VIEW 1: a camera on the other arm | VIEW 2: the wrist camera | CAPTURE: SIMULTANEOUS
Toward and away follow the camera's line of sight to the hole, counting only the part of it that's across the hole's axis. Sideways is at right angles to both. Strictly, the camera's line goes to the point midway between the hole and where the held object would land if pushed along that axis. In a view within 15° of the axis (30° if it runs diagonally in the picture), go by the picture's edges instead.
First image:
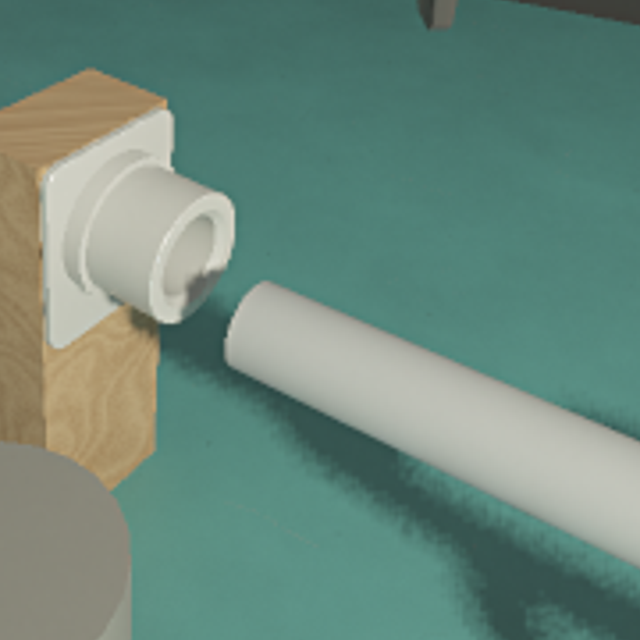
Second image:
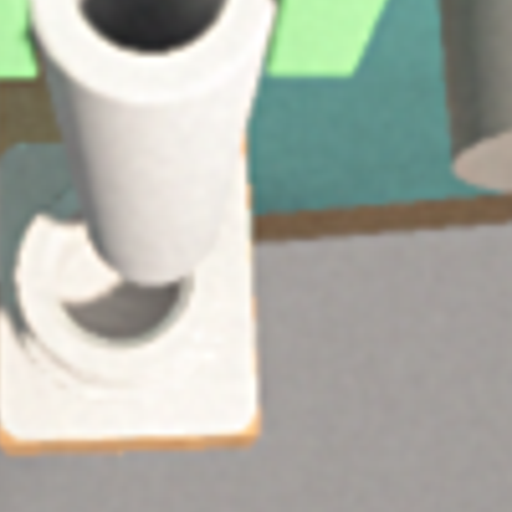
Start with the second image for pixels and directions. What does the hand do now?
Swing the held object's back end 3 deg toward the top of the picture, pivoting on its leading end. Shift the held object 5.8 mm left and 5.1 mm toward the bottom of the picture. Then guide it straight in.
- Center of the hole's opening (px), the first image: x=195, y=259
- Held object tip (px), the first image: x=252, y=325
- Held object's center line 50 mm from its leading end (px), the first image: x=451, y=417
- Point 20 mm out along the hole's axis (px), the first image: x=263, y=292
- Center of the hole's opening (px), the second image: x=118, y=273
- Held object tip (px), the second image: x=152, y=215
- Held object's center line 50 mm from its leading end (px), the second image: x=152, y=151
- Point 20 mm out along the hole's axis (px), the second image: x=115, y=250
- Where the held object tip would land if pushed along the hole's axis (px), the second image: x=152, y=243
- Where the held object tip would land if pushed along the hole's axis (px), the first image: x=179, y=287
